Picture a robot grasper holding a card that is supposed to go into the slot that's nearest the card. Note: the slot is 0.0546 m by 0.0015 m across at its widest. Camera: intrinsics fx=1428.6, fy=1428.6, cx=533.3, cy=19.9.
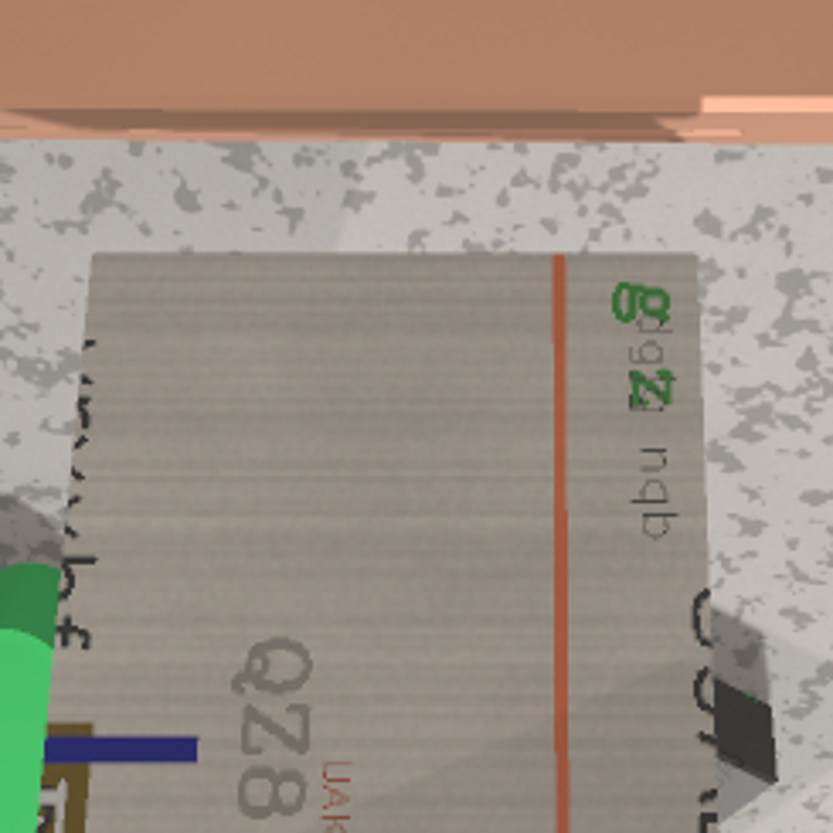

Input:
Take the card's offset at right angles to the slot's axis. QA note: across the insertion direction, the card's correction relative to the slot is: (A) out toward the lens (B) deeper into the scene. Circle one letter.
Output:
A

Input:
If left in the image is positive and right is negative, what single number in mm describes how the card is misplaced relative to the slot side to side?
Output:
+2.4 mm

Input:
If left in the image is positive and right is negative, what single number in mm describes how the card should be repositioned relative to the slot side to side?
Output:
-2.4 mm

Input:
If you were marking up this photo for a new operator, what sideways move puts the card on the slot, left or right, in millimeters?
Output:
Right, 2.4 mm

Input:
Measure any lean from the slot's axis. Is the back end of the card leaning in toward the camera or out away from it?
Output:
toward
